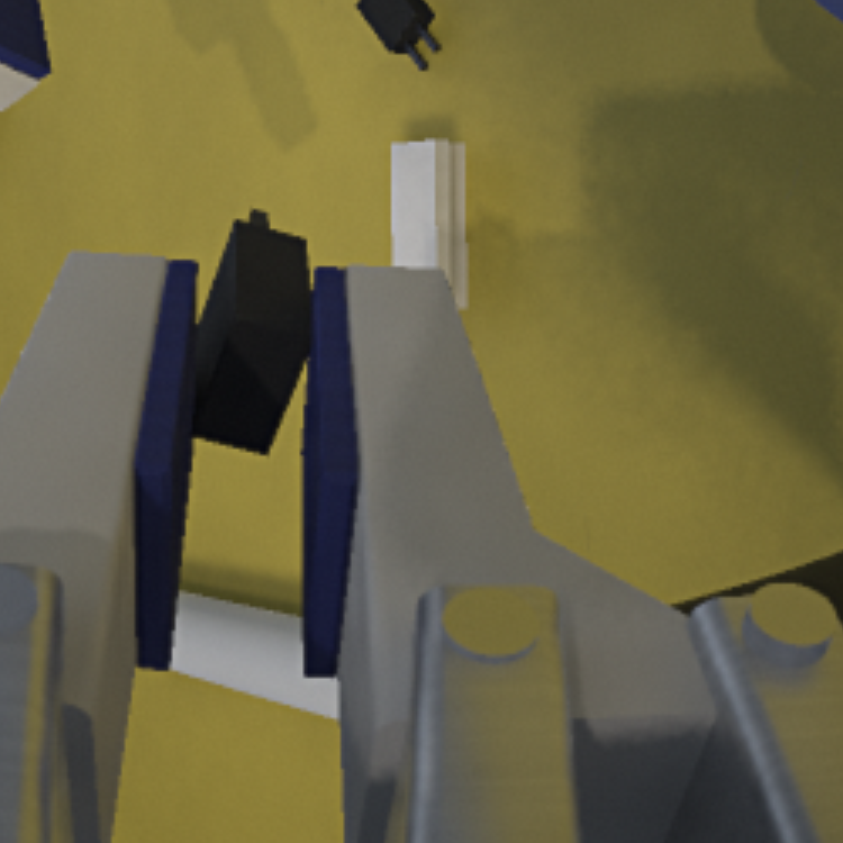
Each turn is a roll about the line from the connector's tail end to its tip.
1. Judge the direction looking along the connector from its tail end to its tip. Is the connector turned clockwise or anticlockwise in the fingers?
clockwise
